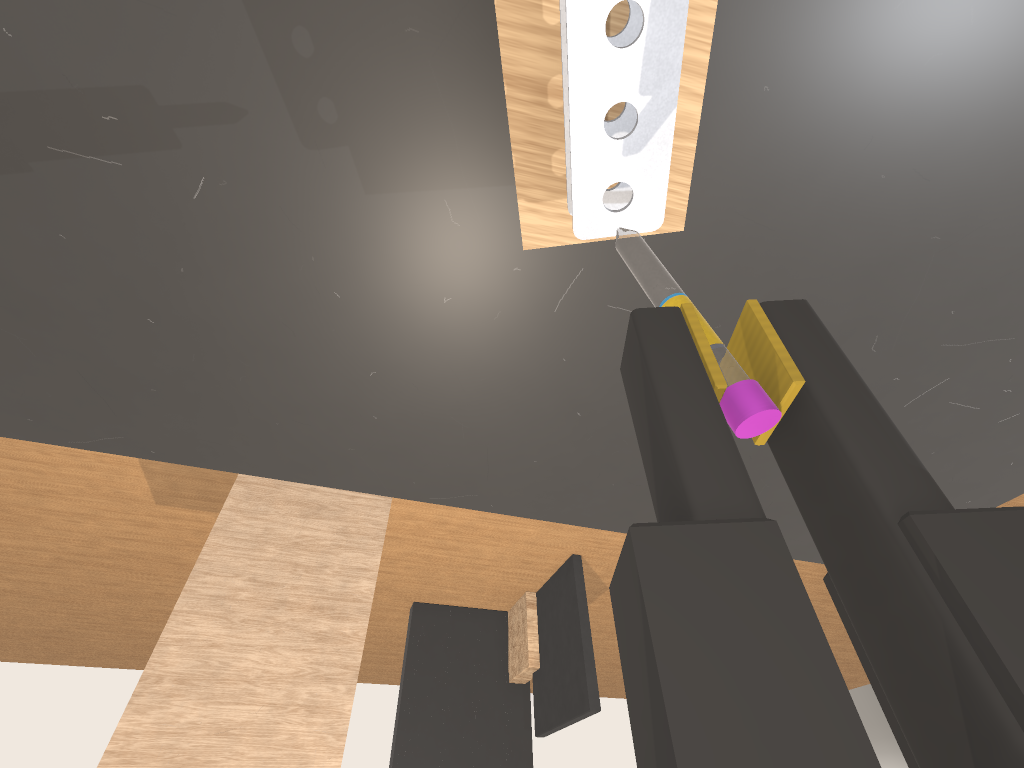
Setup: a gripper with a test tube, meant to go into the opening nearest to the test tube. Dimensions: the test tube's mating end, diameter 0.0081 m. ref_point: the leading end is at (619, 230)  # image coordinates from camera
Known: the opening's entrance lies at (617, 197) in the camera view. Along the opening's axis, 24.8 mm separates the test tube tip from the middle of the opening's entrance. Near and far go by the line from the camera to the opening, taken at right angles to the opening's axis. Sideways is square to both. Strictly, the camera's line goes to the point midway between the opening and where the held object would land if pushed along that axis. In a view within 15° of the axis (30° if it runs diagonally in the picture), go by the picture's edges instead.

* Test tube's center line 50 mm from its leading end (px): (692, 332)
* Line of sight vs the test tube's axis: 38 degrees
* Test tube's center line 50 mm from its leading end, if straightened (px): (657, 325)
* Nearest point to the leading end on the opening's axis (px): (632, 229)
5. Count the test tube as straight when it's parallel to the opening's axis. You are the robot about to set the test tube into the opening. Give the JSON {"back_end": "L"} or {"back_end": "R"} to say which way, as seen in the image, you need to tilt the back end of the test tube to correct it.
{"back_end": "L"}
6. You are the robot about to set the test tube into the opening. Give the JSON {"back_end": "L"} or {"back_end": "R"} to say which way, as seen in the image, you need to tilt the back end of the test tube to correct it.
{"back_end": "L"}
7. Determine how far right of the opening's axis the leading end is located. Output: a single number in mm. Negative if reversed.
-3.6
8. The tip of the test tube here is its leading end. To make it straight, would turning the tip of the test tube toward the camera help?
No
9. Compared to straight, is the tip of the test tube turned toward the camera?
Yes
